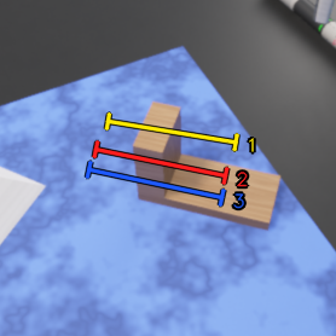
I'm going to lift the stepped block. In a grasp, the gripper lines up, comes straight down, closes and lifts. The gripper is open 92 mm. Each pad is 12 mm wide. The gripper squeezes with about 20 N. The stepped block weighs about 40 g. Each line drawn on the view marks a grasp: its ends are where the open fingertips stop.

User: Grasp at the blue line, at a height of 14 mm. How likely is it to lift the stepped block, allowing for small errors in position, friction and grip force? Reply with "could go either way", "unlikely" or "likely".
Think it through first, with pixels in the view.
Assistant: Open fingertips: (89, 169) and (221, 197)
Way in: clear.
The fingers overlap it by 43 mm from their tips.
Width at the pads: 18 mm
Once gripped, the pads press on it head-on.
Weight: about 40 g
Center of mass: (183, 168), 21 mm horizontally from the middle of where it's gripped
The pads can hold that.
Answer: likely
